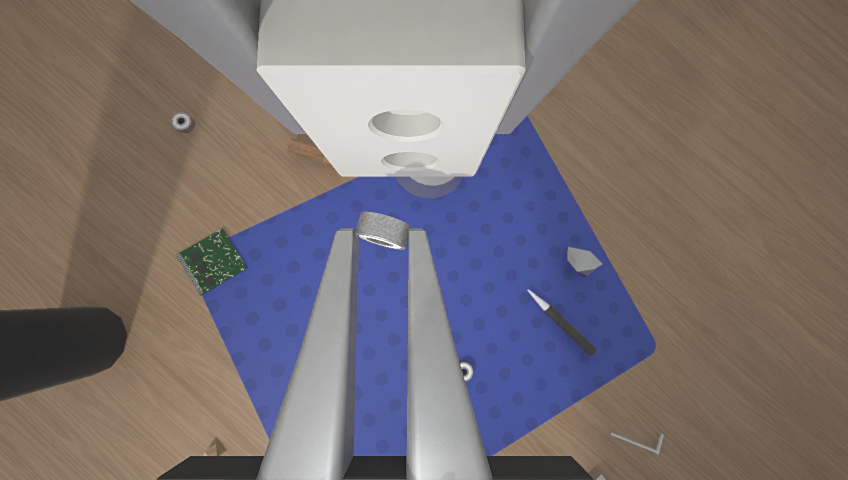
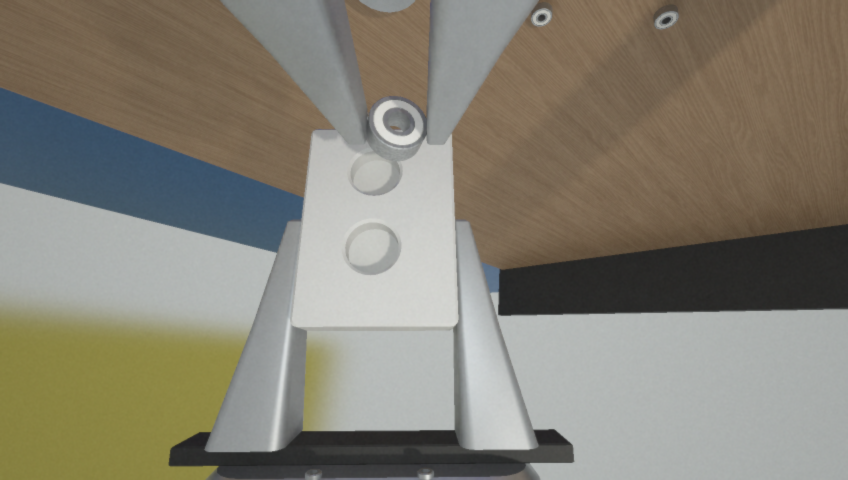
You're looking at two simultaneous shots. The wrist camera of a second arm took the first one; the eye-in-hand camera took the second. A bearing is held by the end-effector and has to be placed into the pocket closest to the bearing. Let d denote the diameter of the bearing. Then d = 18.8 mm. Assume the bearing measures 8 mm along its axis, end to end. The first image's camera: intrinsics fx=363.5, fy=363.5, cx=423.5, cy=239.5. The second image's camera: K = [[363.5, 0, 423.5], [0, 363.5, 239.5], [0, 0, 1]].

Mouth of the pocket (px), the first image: (410, 162)
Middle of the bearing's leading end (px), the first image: (386, 220)
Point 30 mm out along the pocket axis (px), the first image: (410, 244)
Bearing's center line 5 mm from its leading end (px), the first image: (382, 234)
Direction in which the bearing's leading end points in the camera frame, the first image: [0.26, -0.95, 0.17]
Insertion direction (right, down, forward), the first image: [0.00, -0.99, 0.11]
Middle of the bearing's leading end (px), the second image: (393, 135)
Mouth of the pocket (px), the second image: (374, 170)
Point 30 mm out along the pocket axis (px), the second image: (363, 120)
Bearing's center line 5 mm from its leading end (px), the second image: (397, 127)
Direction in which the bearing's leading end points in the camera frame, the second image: [-0.27, 0.26, 0.93]
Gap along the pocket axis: 21.5 mm
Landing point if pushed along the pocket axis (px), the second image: (397, 169)
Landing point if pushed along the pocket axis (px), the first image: (386, 162)
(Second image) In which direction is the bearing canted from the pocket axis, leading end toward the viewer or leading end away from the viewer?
Away
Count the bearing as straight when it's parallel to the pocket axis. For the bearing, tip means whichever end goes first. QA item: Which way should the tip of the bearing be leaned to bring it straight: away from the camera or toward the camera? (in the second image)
The tip should be leaned 6° toward the camera.
